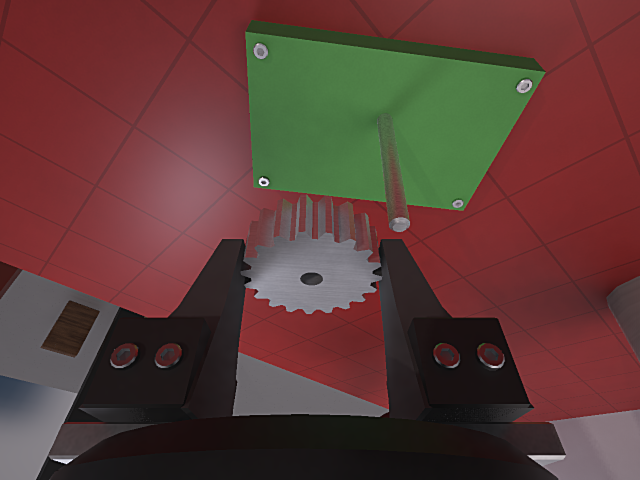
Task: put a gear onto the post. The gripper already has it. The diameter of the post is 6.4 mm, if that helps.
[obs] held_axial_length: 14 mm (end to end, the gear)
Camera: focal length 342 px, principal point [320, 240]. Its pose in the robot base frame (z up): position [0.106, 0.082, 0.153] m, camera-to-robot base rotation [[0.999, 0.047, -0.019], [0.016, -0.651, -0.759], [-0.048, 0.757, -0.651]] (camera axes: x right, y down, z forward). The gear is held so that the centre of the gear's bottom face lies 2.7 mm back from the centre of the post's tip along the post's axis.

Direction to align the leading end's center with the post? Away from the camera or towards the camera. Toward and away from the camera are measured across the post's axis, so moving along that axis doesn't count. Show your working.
Leading end at [312, 243], post at [399, 227]
Gap along the axis ≈ 2.7 mm
Pushed straight on, it lands at [312, 236]
Its miss has a component of 6.9 px away from the camera
Scale that way ≈ 2.15 px/mm
Offset = 6.9 / 2.15 = 3.2 mm
Answer: towards
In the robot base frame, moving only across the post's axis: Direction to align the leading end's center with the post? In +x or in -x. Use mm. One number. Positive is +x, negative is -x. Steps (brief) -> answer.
Move right ≈ 27.0 mm, along [0.99, 0.11, 0.00]
Move away from the camera ≈ -3.2 mm, along [0.11, -0.99, 0.00]
x: 27.0 × 0.99 + -3.2 × 0.11 = 26.4 mm
Answer: 26.4
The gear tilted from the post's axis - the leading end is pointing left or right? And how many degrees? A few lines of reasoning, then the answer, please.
Leading end at [312, 243]
10 mm back along its center line: [311, 268]
If it were straight, that would be at [310, 268]
The difference has a component of 1.6 px right
At about 3.36 px/mm, that's 1.6 / 3.36 = 0.5 mm
Its back end leans asin(0.5 / 10) = 3° that way, so its leading end points left
Answer: 3° left
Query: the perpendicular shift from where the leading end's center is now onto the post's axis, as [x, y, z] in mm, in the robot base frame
[26.4, 6.2, 0.0]
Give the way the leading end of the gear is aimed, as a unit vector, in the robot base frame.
[-0.05, -0.01, -1.00]
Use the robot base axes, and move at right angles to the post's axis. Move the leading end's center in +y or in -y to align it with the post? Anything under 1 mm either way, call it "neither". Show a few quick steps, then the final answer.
Move right ≈ 27.0 mm, along [0.99, 0.11, 0.00]
Move away from the camera ≈ -3.2 mm, along [0.11, -0.99, 0.00]
y: 27.0 × 0.11 + -3.2 × -0.99 = 6.1 mm
Answer: +y
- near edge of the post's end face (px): [400, 222]
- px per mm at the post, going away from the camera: 2.3
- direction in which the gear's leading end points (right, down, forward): [0.00, -0.75, 0.66]
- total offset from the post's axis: 27.2 mm
